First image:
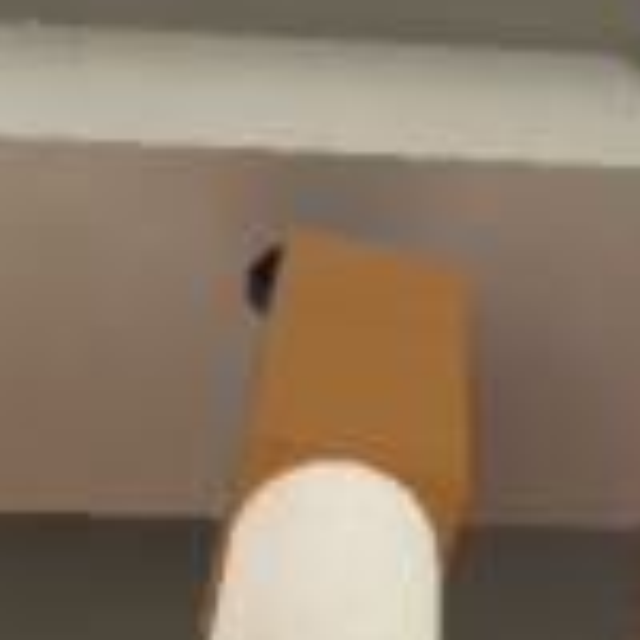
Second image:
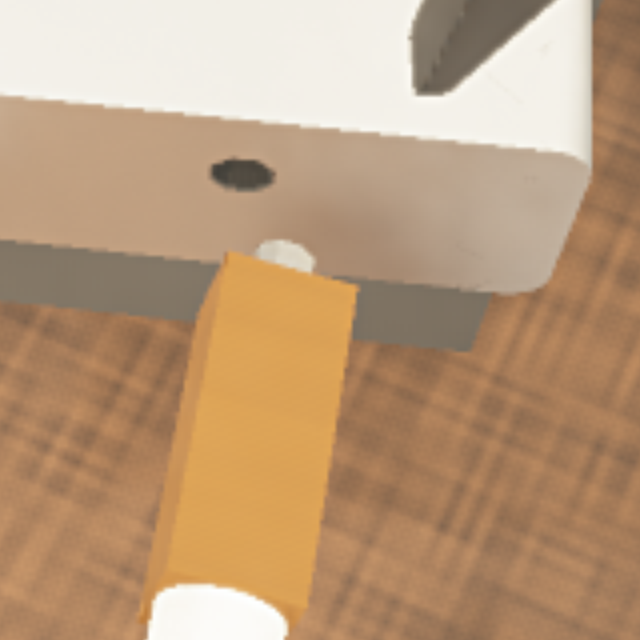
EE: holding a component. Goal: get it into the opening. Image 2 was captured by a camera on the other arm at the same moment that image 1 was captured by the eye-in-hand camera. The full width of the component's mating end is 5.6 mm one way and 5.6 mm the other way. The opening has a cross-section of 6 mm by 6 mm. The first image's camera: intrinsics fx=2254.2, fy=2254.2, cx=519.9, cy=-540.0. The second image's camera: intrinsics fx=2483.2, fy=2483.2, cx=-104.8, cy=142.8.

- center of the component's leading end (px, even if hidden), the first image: [357, 301]
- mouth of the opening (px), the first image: [287, 285]
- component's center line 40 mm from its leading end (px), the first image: [332, 567]
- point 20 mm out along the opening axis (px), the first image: [293, 412]
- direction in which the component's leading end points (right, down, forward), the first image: [-0.04, -0.01, 1.00]
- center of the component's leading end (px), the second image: [284, 256]
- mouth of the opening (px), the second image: [241, 175]
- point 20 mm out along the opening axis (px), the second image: [227, 349]
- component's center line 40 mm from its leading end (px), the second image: [218, 622]
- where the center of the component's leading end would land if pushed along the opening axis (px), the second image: [291, 160]
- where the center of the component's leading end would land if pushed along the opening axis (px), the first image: [350, 238]
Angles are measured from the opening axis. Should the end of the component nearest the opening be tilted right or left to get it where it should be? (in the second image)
left
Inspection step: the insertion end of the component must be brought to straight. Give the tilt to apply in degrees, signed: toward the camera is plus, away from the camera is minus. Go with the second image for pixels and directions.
5°
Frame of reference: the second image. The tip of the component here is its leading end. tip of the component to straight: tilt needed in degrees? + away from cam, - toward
-5°
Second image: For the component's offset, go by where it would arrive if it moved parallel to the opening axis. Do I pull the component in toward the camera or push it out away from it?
Push it out away from the camera, 3.8 mm.
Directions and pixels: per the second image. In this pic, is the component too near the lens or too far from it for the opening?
Too near
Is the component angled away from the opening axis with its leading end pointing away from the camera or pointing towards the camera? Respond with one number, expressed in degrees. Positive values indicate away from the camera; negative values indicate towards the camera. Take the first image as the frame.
5
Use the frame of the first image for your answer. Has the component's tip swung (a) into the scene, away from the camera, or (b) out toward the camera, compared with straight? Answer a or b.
a
